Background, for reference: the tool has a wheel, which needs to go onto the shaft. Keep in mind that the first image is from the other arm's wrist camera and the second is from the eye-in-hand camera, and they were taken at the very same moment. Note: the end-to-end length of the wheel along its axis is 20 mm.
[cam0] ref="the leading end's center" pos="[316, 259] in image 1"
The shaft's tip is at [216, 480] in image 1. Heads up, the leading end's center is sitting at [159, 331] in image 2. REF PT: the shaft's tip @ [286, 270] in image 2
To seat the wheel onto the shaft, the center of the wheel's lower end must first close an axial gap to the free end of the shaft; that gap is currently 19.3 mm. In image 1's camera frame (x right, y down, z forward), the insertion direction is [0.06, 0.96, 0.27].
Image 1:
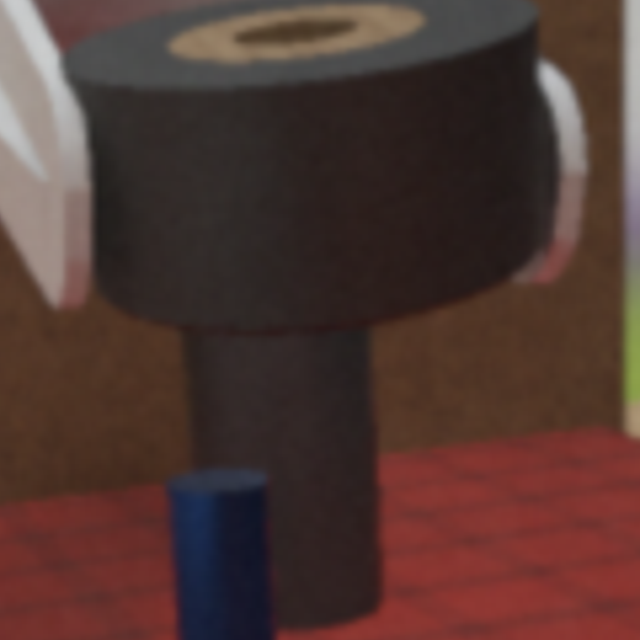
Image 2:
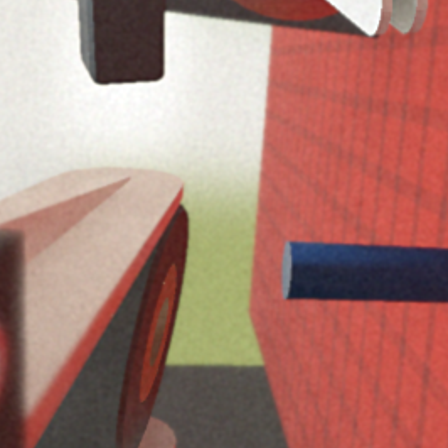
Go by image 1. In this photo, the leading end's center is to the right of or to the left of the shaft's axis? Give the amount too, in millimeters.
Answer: 10.2 mm right
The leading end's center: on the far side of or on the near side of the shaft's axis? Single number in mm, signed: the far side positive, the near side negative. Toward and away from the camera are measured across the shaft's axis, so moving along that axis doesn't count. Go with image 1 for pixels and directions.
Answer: +3.3
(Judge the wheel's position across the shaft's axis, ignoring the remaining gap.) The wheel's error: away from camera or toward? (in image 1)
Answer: Away from the camera.
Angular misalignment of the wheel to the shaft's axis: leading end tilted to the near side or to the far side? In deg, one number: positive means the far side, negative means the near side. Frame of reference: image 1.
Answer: +11.7
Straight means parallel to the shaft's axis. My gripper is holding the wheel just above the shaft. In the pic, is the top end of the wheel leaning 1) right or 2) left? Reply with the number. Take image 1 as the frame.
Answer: 2
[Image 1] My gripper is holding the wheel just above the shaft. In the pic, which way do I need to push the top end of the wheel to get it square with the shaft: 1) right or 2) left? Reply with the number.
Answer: 1
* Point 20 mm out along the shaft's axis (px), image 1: [202, 261]
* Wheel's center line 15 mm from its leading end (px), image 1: [301, 92]
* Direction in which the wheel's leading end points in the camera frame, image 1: [0.11, 0.88, 0.46]
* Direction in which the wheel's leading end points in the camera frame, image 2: [0.98, 0.20, 0.08]
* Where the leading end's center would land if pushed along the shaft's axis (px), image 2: [280, 333]
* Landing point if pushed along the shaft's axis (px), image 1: [326, 466]
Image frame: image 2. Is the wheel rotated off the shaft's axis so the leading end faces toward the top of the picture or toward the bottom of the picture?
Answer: Down
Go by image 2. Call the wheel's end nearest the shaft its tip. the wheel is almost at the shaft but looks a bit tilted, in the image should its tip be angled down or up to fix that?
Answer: its tip should be angled up.
